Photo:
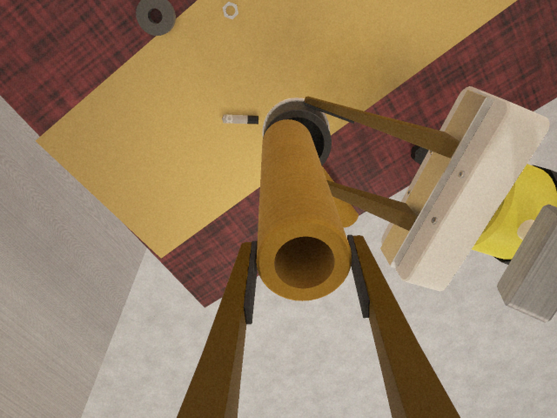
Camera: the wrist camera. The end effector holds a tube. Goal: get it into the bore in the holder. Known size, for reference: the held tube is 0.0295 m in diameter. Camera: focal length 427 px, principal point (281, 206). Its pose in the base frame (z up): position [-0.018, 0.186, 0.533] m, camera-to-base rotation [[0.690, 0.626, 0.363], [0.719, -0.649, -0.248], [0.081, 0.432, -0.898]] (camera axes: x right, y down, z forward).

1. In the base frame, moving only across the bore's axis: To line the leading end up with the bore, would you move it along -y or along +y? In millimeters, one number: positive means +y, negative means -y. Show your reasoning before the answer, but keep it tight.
Move right ≈ 5.7 mm, along [0.65, 0.75, 0.09]
Move farther from the camera ≈ 0.4 mm, along [0.75, -0.66, 0.03]
y: 5.7 × 0.75 + 0.4 × -0.66 = 4.0 mm
So: 4.0
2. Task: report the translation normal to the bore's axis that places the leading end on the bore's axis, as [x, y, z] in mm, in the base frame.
[4.0, 4.0, 0.5]
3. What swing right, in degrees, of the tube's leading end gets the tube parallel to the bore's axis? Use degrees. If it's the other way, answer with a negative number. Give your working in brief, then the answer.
Leading end at (287, 144)
50 mm back along its center line: (291, 173)
If it were straight, that would be at (287, 173)
The difference has a component of 4.2 px right
At about 2.08 px/mm, that's 4.2 / 2.08 = 2.0 mm
Its tail end leans asin(2.0 / 50) = 2° that way, so its leading end points left
So: 2
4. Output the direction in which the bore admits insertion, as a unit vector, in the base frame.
[0.08, 0.05, -1.00]
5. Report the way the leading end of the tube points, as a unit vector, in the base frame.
[0.06, 0.02, -1.00]
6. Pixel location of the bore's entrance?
(296, 144)
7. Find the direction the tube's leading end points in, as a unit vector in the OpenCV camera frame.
[-0.03, -0.41, 0.91]
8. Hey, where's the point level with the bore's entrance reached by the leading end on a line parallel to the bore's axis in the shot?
(287, 144)
